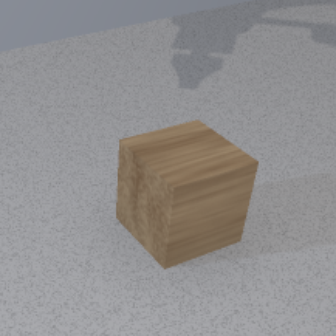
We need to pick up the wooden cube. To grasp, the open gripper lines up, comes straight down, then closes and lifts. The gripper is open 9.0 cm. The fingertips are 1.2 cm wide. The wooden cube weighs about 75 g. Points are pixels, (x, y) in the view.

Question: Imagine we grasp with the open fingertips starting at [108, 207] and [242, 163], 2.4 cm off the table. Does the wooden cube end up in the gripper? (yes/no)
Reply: yes
